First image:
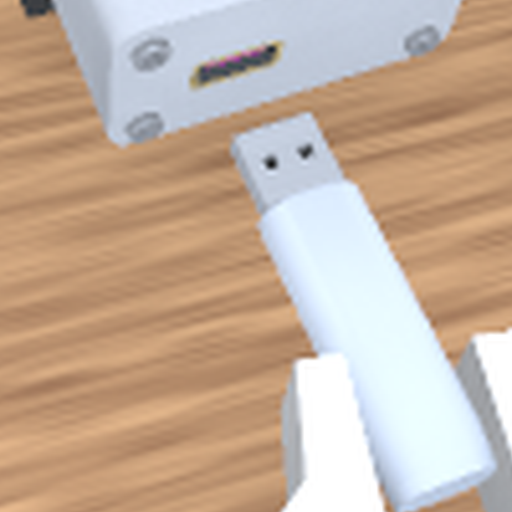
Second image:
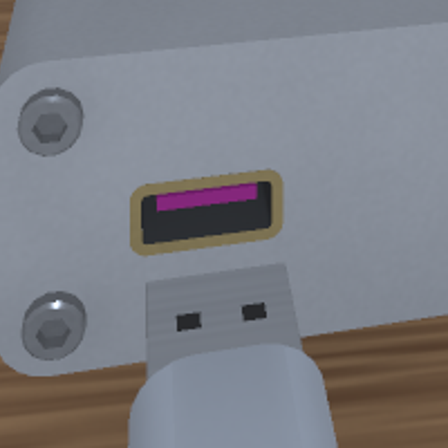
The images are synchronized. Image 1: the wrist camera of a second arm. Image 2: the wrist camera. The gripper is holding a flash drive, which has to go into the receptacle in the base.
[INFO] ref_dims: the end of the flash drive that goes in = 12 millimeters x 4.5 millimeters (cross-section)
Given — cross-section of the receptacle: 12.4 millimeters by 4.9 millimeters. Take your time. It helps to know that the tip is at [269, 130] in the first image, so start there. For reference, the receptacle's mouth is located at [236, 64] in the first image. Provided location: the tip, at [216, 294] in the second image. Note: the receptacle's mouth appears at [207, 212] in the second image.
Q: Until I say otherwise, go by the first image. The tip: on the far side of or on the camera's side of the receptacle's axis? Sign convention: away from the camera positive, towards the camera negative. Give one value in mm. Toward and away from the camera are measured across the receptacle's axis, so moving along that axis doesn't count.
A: 0
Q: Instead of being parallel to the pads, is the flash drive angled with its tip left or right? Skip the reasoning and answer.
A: Left
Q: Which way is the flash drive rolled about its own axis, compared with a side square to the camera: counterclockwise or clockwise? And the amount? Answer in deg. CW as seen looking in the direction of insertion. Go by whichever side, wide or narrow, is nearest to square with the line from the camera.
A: Hard to tell from this view: somewhere between 32.0° clockwise and 4.0° clockwise. A closer look or another angle would help.
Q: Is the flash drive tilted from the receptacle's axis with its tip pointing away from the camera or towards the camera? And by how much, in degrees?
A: 0.1° away
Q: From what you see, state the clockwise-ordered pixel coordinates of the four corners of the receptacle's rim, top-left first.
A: [198, 67], [277, 44], [273, 62], [196, 85]
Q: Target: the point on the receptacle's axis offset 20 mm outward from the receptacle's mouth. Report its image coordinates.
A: [294, 181]
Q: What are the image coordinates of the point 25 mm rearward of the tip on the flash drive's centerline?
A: [348, 290]
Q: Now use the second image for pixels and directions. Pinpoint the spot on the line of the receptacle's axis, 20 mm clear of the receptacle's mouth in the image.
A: [223, 368]
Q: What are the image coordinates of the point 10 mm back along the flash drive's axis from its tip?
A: [225, 383]
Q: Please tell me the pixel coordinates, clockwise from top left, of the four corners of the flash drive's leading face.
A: [145, 279], [285, 260], [285, 309], [146, 329]
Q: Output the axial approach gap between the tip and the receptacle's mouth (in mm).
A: 12
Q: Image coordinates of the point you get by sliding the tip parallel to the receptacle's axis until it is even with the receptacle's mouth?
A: [208, 211]
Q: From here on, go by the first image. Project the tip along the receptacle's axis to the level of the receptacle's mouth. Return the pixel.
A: [237, 64]
